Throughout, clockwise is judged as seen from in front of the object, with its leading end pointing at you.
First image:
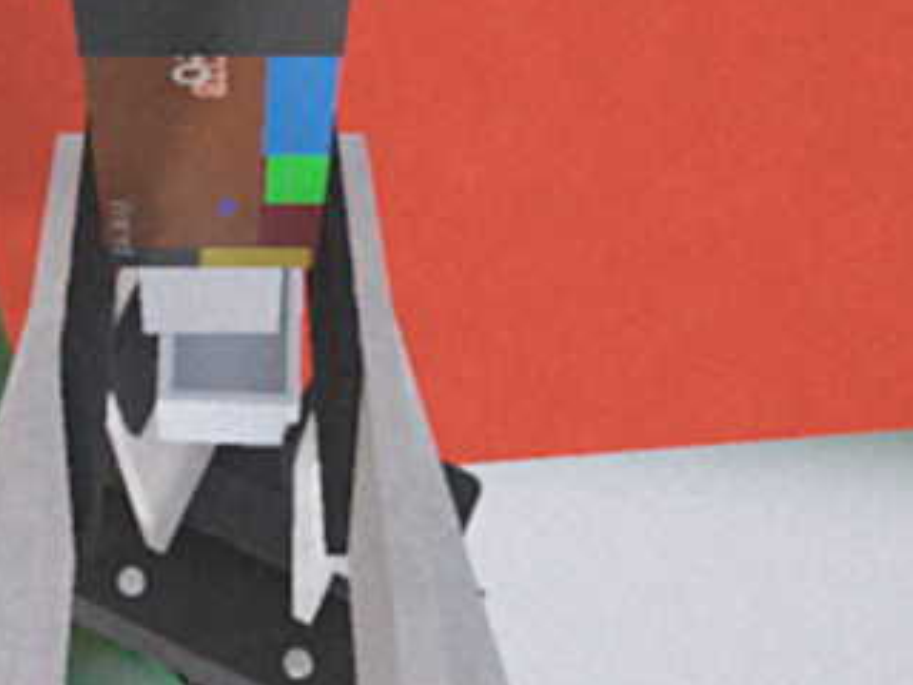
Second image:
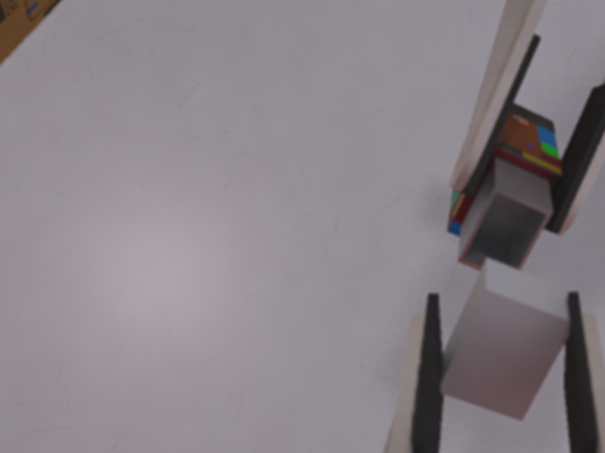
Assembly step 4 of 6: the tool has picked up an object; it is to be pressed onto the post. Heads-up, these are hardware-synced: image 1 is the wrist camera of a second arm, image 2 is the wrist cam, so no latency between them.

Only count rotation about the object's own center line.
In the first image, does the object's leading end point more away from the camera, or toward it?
toward

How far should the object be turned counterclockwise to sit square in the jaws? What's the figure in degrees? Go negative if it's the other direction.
-24
